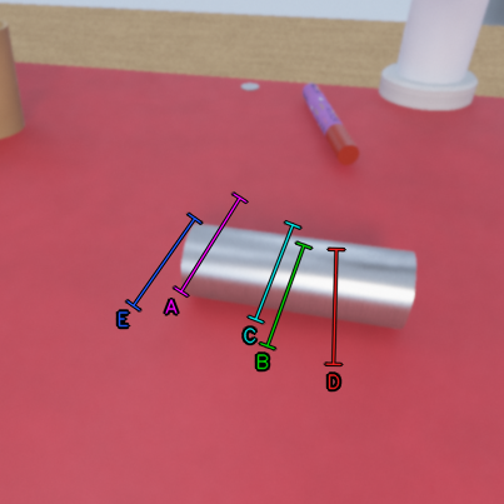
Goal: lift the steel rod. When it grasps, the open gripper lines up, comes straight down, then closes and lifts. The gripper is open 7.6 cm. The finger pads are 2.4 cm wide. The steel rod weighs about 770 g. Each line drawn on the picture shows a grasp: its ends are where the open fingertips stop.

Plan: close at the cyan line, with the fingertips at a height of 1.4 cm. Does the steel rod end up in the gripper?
Yes
